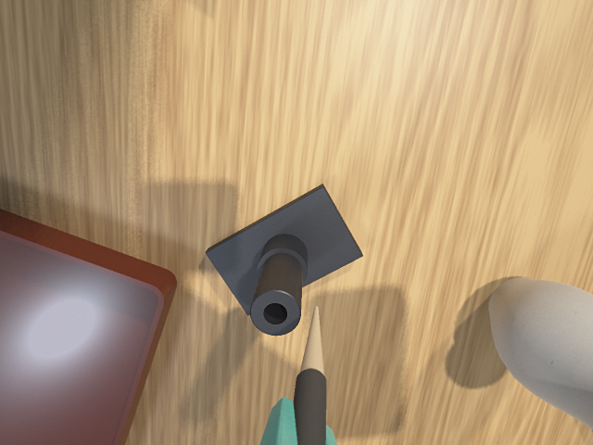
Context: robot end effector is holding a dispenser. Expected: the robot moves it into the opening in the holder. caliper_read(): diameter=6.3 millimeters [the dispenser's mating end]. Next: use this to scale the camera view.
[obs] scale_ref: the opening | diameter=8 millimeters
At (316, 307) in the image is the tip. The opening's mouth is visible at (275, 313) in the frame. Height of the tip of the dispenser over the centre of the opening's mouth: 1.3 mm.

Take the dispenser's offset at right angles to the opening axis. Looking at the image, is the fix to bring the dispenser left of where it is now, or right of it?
The fix is to bring it left.
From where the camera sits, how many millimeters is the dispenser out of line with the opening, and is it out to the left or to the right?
13.2 mm, to the right
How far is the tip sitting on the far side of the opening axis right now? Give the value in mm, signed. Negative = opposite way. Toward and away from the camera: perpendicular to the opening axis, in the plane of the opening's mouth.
-4.0
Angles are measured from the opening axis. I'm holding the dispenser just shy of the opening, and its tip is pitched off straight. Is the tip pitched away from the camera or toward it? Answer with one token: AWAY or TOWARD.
TOWARD
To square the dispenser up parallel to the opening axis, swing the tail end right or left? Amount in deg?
3° right
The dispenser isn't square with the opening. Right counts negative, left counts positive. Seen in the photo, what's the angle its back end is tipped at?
3°
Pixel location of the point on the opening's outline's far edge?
(274, 324)
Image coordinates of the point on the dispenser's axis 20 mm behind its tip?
(313, 345)
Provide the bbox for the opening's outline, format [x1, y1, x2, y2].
[263, 303, 287, 324]
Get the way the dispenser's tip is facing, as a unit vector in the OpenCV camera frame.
[0.08, -0.31, 0.95]
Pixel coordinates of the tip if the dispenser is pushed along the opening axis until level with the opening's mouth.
(316, 305)
